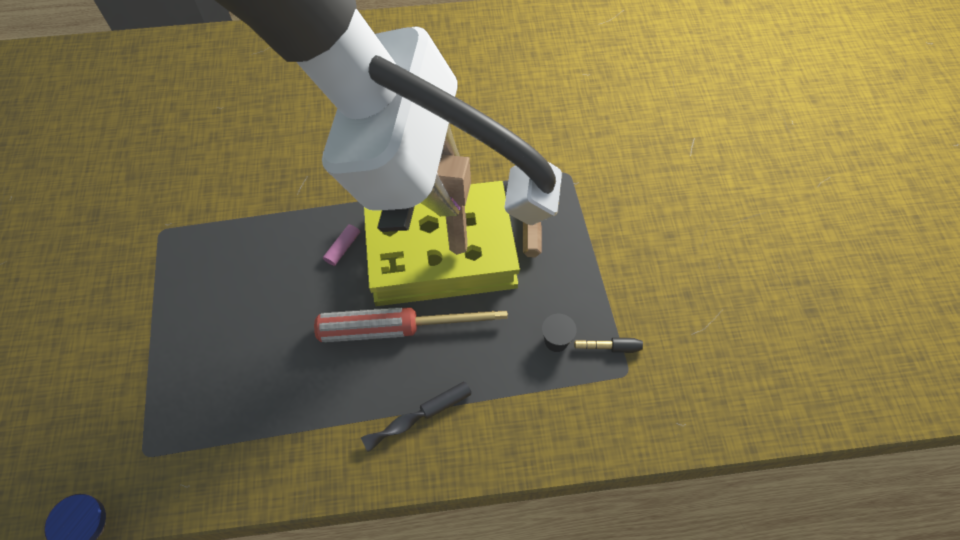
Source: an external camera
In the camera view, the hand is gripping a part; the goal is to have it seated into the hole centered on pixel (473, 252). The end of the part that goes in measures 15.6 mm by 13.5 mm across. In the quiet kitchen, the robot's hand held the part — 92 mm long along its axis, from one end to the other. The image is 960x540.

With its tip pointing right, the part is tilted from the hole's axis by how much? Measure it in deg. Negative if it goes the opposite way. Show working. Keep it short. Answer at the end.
Tip at (458, 248)
50 mm back along its center line: (454, 206)
If it were straight, that would be at (456, 212)
The difference has a component of 1.4 px left
At about 1.36 px/mm, that's 1.4 / 1.36 = 1.0 mm
Its top leans asin(1.0 / 50) = 1° that way, so its tip points right
=> 1

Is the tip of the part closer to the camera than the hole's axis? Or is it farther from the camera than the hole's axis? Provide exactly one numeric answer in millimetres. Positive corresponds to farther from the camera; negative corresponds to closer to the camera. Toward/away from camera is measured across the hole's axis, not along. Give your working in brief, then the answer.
Tip at (458, 248), hole at (473, 252)
Gap along the axis ≈ 8.4 mm
Pushed straight in, it lands at (459, 253)
Its miss has a component of 0.2 px closer to the camera
Scale that way ≈ 1.05 px/mm
Offset = 0.2 / 1.05 = 0.2 mm
=> -0.2

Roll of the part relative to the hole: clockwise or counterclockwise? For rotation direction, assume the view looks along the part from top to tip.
Clockwise

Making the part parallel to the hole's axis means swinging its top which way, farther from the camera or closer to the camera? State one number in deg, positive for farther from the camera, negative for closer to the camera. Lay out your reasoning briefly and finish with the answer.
If it were straight, the part would be seen about 32° from end-on
It's seen about 38° from end-on
Its top leans 38 - 32 = 6° farther from the camera, so its tip points closer to the camera
=> -6

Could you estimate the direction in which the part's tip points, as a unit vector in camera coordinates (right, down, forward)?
[0.03, 0.57, 0.82]
